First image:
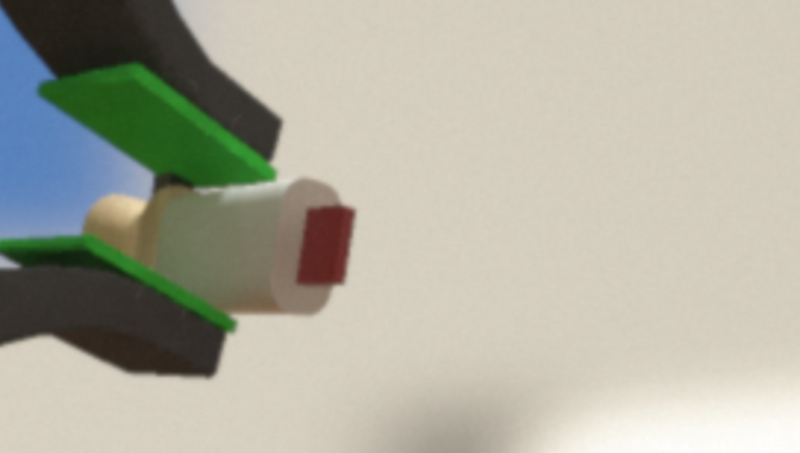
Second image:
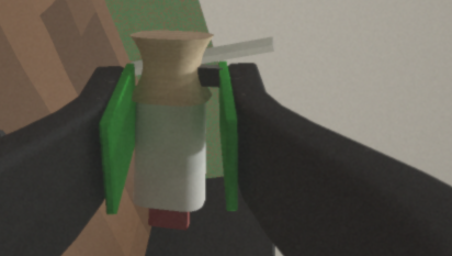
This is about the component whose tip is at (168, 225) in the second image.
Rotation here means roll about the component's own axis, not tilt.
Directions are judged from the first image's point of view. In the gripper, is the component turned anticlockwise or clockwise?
Anticlockwise

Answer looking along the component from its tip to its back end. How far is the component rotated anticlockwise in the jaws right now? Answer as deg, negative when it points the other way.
11

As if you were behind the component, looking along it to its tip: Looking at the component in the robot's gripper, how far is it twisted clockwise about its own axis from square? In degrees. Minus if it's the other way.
11

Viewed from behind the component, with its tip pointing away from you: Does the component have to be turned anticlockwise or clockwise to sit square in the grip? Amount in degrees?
Anticlockwise, 11°
